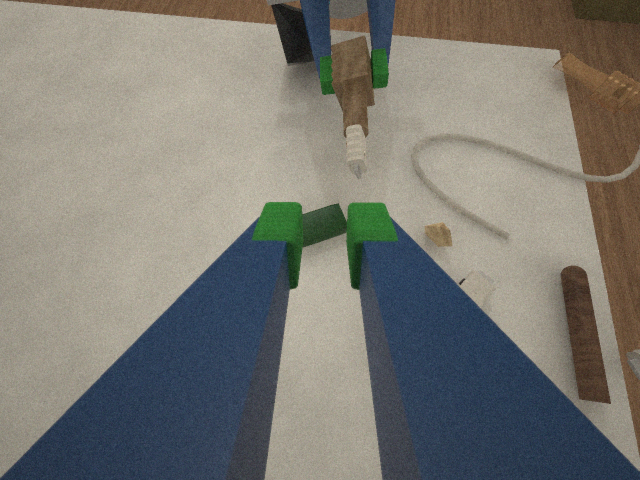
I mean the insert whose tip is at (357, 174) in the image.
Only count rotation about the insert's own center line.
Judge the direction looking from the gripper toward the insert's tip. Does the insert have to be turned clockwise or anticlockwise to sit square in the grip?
anticlockwise
